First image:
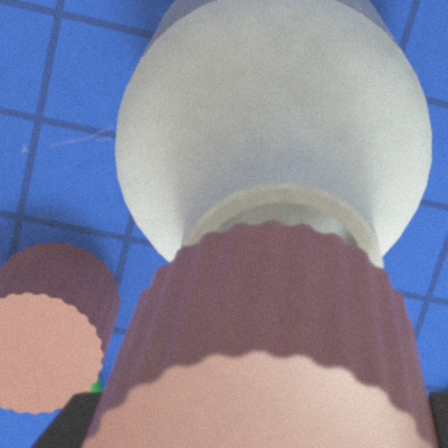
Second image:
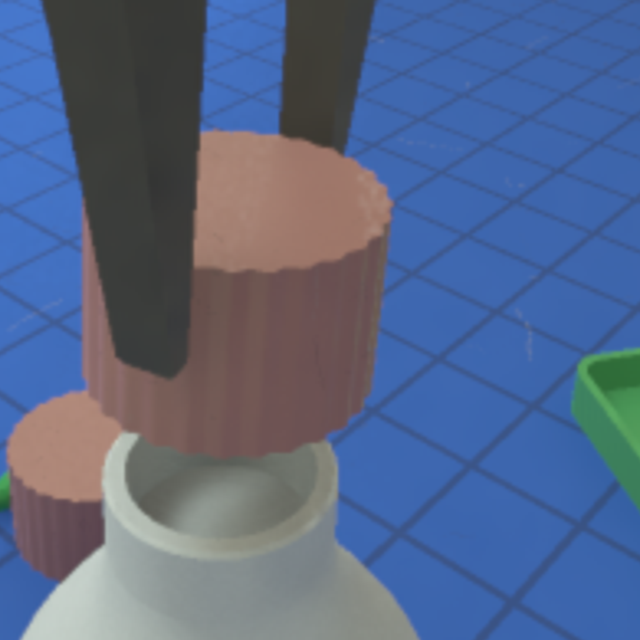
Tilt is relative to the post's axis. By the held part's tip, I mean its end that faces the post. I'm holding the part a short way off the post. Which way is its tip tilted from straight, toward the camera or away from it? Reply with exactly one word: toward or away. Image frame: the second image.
toward

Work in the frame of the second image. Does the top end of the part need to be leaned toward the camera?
Yes

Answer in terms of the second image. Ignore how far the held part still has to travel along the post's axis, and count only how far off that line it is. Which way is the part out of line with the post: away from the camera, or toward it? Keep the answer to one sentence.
It is out of line away from the camera.

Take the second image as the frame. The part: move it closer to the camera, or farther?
Closer

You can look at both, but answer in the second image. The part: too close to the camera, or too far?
Too far

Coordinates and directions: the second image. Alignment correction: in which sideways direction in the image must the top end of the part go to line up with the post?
Left

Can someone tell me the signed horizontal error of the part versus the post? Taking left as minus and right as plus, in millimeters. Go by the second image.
+0.9 mm

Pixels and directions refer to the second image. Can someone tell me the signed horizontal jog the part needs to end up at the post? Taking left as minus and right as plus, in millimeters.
-0.9 mm
